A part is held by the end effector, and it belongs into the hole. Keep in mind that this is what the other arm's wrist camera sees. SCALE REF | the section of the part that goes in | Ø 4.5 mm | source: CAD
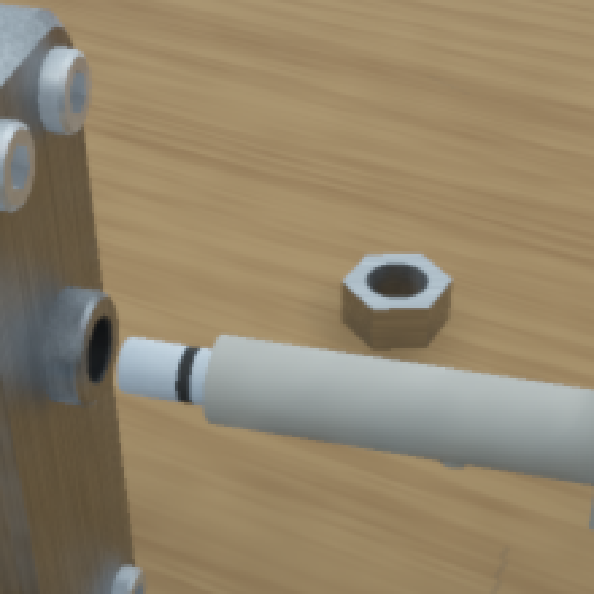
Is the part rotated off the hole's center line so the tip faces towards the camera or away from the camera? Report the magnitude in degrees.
0 degrees
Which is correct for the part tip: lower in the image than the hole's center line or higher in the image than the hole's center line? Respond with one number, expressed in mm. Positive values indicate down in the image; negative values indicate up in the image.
0.9
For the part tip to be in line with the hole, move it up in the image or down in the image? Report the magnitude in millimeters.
0.9 mm up
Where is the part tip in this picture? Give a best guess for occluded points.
(126, 365)
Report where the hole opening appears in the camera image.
(100, 350)
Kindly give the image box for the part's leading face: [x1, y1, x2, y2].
[116, 337, 135, 393]
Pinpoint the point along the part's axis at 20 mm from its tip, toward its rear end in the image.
(369, 403)
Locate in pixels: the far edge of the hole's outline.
(110, 351)
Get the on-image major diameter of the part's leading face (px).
56
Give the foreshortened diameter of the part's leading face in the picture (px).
18
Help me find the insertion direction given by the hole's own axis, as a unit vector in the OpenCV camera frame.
[-0.97, -0.17, 0.20]
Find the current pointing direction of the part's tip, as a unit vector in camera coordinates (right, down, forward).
[-0.97, -0.17, 0.20]
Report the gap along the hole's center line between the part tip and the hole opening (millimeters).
2.1
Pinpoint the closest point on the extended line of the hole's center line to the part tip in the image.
(125, 353)
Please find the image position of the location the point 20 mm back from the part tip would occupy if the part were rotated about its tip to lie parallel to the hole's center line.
(369, 403)
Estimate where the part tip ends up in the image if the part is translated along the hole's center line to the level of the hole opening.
(101, 361)
